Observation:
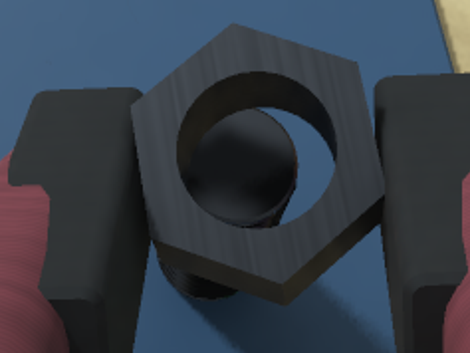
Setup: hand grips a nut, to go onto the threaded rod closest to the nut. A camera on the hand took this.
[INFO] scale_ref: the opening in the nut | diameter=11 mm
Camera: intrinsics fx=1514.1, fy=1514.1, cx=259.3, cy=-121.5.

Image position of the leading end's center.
(261, 180)

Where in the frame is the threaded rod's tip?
(237, 161)

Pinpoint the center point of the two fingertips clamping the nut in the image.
(263, 150)

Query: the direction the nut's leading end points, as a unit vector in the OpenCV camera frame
[0.04, 0.43, 0.90]

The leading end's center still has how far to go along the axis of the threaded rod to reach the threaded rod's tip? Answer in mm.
6.5 mm

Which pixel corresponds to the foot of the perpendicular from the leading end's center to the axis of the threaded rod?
(246, 134)

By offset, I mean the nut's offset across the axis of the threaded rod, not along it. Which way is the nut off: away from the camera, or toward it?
toward

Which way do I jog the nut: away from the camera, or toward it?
away

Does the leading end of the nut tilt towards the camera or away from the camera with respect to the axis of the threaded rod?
Away

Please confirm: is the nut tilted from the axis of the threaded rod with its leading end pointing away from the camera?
Yes
